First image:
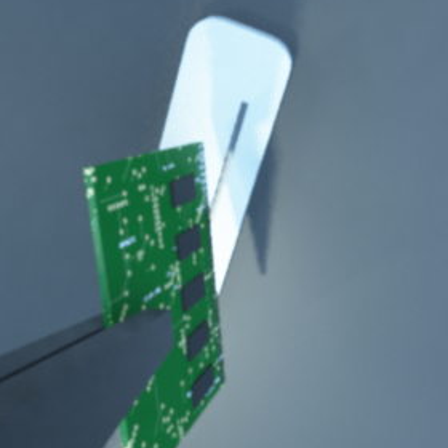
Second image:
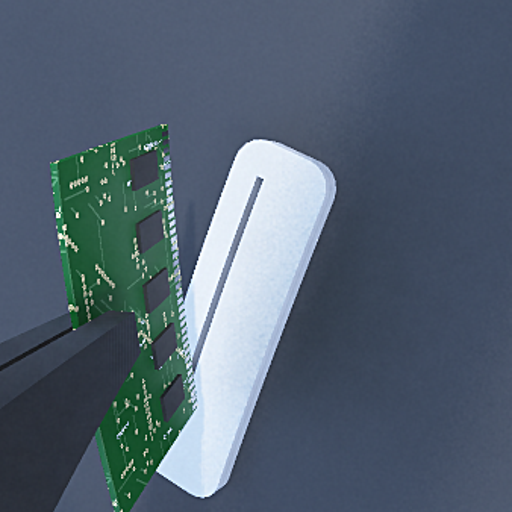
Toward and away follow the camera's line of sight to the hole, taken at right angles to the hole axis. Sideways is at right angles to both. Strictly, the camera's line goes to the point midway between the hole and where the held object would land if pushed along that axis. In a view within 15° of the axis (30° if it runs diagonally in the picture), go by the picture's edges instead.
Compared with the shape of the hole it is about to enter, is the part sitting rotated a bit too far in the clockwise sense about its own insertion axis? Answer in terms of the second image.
No
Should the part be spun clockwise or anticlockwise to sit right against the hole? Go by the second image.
clockwise
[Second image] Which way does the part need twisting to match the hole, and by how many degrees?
Clockwise, 22°
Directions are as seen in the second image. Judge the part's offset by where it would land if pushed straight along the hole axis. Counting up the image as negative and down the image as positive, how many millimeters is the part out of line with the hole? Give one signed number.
-10 mm
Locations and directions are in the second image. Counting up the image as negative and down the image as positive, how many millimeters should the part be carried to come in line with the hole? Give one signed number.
+10 mm
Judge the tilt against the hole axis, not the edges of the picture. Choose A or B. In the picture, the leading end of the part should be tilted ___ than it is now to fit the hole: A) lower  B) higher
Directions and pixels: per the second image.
A
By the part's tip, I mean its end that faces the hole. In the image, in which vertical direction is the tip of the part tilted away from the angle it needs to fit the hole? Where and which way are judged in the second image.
Up
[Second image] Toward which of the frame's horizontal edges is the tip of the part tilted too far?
Toward the top edge
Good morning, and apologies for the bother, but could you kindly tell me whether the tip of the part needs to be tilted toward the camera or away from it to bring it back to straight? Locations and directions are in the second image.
Toward
